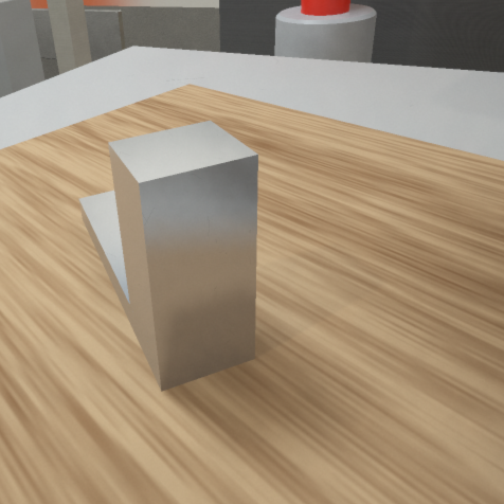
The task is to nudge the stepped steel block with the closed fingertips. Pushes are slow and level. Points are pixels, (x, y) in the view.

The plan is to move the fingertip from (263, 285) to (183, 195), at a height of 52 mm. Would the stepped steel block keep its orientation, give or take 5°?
Yes
